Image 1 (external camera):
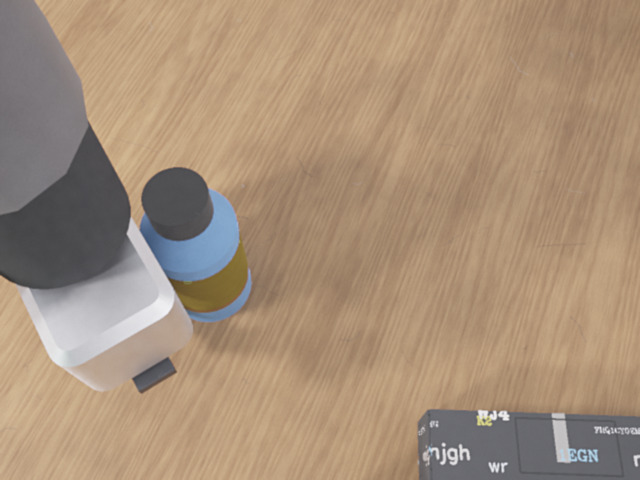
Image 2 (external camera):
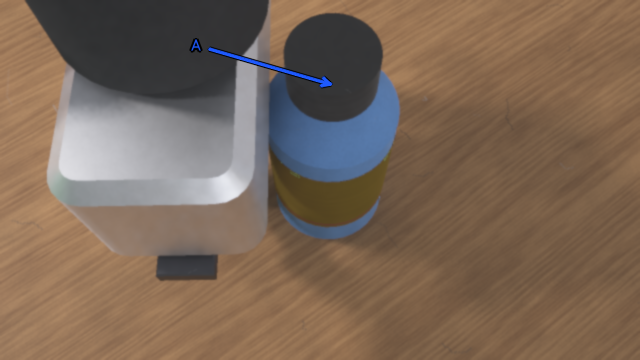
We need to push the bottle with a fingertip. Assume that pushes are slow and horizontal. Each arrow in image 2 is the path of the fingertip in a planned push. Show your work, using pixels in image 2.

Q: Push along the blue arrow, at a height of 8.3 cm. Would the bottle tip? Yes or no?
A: Center of mass: (329, 143)
Path: (209, 49) to (330, 84)
The push is 8.3 cm up, and the edge of the base is 2.2 cm past the center of mass.
Tipping takes table friction over about 0.3, and most tables have more.
Answer: Yes
